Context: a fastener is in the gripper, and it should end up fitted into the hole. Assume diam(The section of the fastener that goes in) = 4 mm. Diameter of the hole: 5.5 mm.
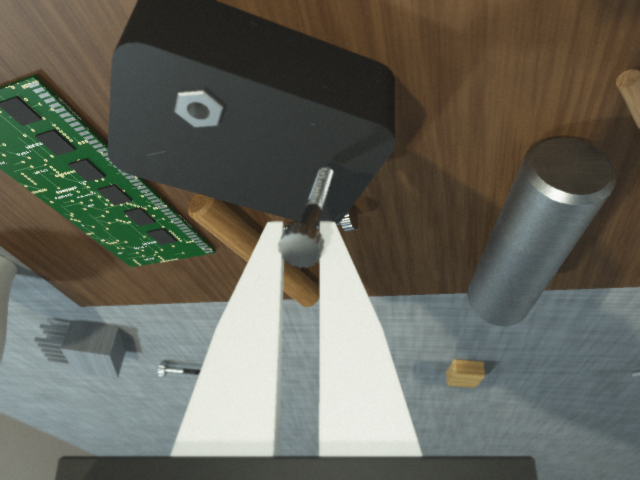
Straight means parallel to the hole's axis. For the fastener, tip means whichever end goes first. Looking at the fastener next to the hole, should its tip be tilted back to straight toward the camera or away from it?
Its tip should be tilted back toward the camera.

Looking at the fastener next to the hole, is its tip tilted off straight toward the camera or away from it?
Its tip is tilted off away from the camera.

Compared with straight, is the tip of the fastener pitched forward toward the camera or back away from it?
The tip is pitched back away from the camera.

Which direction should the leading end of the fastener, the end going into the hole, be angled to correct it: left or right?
left

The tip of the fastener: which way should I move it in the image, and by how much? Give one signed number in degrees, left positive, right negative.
10°

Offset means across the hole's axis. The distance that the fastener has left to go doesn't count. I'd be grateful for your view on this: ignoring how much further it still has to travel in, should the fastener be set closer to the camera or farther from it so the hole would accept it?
closer

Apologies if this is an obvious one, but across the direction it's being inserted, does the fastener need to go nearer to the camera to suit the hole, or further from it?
nearer

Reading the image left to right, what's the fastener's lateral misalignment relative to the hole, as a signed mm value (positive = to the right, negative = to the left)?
+33.4 mm
